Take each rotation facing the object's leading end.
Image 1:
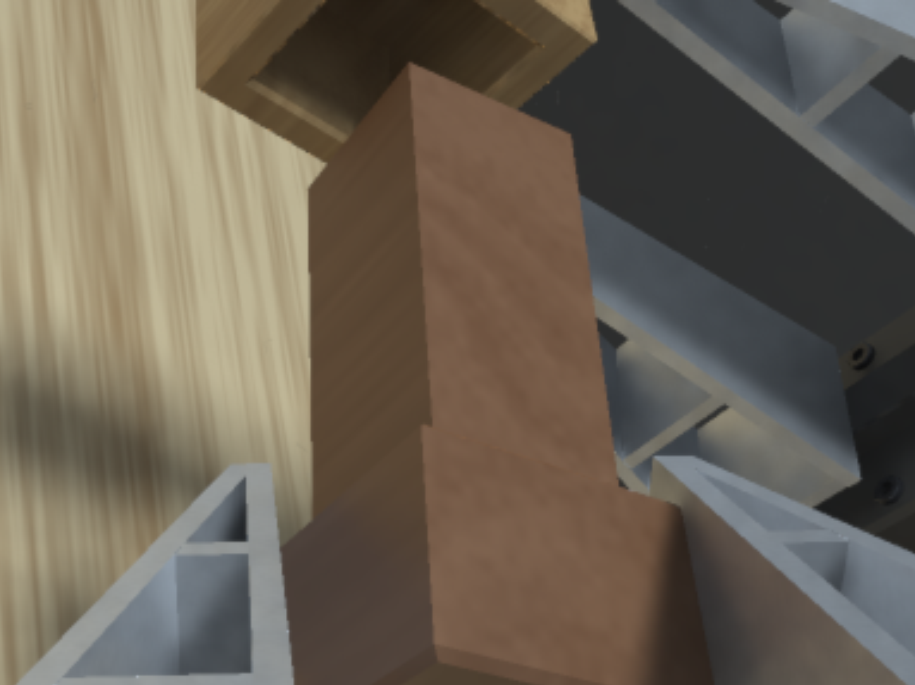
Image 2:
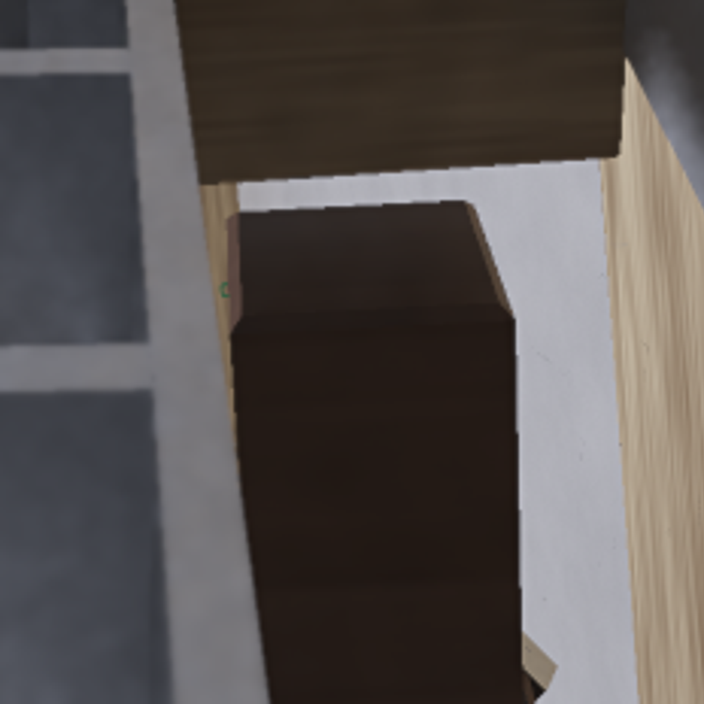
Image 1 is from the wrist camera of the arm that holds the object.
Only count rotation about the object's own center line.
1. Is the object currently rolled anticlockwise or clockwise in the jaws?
Anticlockwise
